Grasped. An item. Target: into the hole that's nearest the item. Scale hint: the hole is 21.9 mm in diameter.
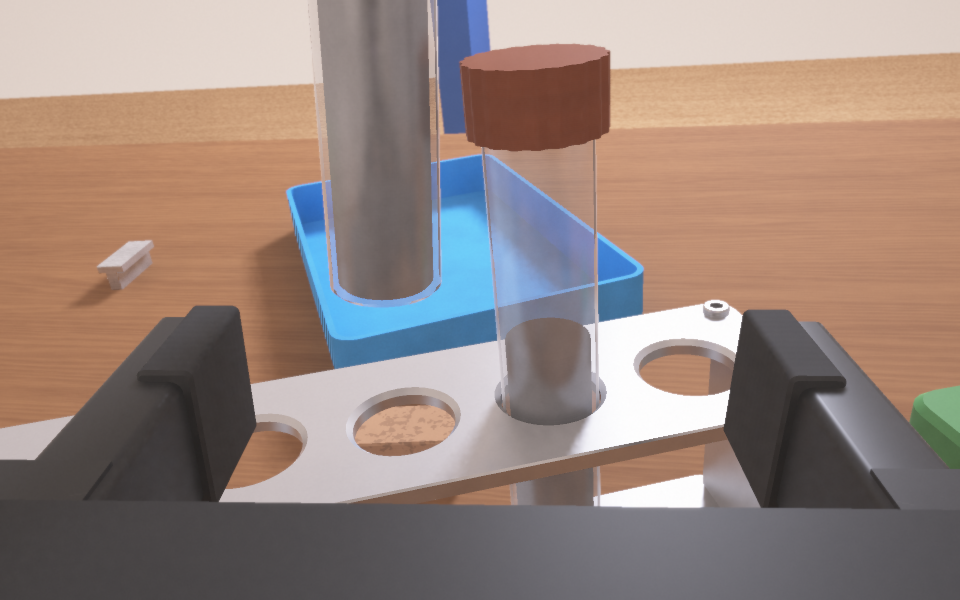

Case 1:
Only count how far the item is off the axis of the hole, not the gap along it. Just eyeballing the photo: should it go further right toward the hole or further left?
It should go further left.
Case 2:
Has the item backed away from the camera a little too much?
No
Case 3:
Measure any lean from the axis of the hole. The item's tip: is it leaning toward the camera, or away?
toward
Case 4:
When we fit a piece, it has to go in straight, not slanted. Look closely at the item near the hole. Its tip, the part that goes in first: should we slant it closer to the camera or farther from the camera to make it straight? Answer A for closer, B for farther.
B
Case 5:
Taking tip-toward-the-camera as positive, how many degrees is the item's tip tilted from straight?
2 degrees
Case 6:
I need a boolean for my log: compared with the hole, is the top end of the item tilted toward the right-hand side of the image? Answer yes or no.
yes
